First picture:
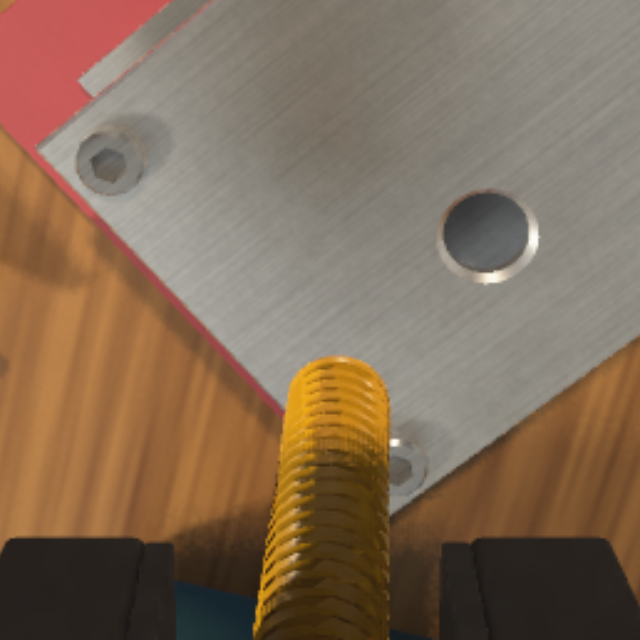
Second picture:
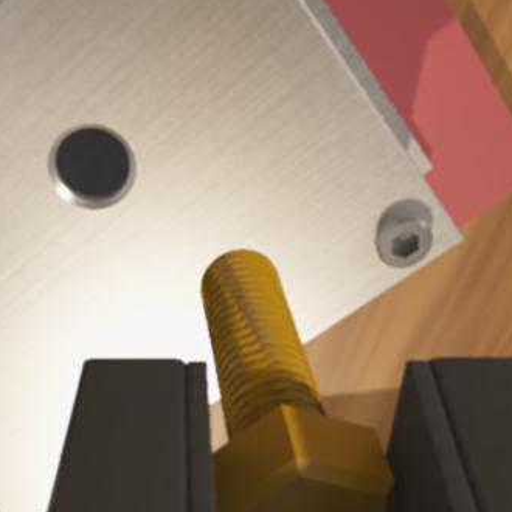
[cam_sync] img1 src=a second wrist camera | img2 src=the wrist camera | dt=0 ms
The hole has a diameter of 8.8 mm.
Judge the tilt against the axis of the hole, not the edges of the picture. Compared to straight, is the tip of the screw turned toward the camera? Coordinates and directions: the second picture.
No
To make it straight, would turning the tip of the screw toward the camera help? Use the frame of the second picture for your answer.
Yes
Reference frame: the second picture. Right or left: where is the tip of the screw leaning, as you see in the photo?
left
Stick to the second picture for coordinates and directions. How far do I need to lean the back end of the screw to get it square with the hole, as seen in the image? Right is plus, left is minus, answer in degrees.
-5°
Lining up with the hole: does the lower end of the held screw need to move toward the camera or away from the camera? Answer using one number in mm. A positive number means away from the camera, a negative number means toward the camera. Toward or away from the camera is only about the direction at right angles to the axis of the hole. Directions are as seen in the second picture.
+0.6
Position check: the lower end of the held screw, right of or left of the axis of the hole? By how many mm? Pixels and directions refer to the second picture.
15.5 mm right
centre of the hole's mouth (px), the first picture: (487, 236)
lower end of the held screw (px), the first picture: (339, 398)
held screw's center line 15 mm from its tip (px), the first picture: (327, 554)
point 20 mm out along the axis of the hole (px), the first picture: (528, 355)
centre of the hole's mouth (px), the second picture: (92, 168)
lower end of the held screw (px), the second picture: (238, 284)
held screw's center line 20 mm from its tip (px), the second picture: (272, 410)
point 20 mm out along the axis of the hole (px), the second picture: (80, 257)
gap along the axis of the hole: 25.2 mm
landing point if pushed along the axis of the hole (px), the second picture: (227, 166)
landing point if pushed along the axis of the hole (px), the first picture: (332, 238)
